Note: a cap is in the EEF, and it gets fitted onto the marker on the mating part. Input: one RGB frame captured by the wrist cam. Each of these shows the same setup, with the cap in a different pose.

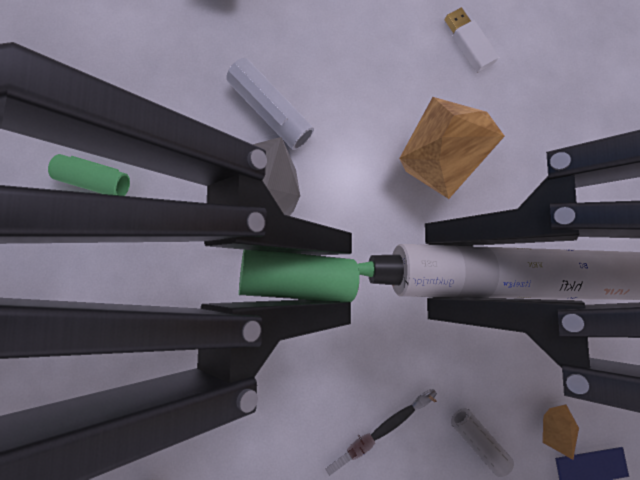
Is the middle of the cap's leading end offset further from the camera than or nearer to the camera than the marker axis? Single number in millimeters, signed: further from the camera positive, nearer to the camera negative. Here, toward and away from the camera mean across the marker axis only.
-2.8
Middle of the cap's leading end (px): [351, 280]

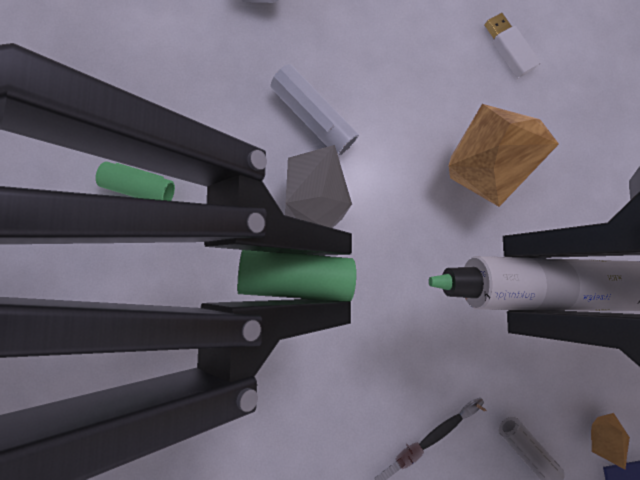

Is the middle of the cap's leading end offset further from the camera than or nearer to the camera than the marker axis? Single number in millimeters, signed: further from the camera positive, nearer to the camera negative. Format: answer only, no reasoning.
0.5
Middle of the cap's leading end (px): [351, 280]

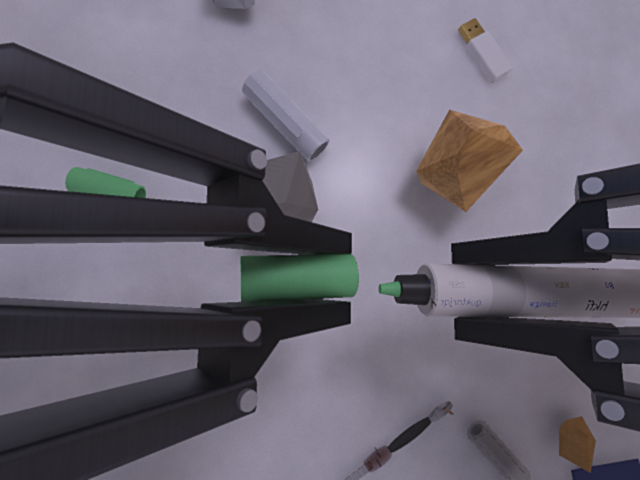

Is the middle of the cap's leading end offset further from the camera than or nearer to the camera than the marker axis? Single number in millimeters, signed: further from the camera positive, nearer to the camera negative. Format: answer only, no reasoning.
-2.7
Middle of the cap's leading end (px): [351, 275]
